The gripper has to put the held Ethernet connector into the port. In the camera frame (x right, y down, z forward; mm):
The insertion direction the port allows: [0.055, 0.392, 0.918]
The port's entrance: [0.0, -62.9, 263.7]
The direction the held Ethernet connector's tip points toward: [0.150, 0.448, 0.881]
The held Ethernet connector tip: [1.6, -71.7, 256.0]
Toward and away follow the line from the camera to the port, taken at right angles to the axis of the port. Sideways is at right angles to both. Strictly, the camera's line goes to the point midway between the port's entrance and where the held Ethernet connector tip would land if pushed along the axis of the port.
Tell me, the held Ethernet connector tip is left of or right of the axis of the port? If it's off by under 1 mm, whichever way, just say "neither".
right
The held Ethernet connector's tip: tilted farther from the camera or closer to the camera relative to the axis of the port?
closer
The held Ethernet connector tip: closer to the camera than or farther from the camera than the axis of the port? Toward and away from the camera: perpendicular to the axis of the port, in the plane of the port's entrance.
farther
